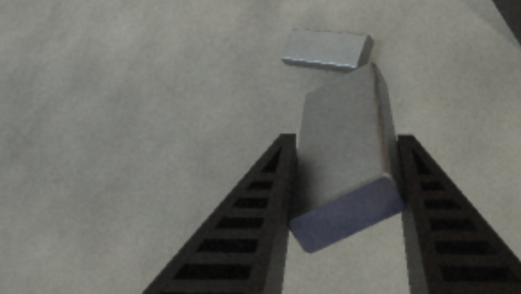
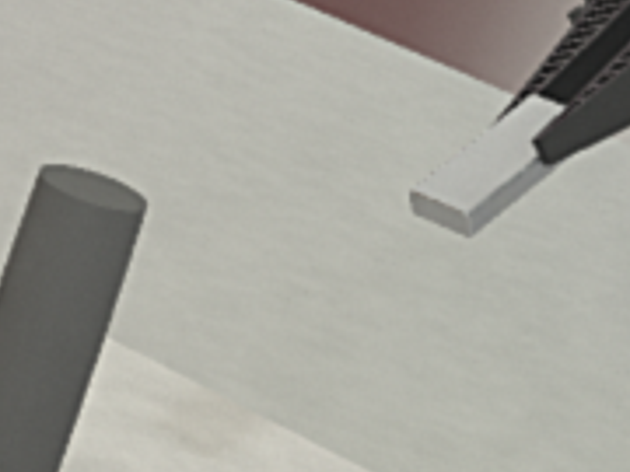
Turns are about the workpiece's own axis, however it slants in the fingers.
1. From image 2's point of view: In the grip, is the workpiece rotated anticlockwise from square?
no
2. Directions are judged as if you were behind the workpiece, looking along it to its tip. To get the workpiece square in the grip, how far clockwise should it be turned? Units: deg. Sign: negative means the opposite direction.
28
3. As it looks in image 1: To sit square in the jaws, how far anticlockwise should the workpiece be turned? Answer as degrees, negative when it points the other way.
-28
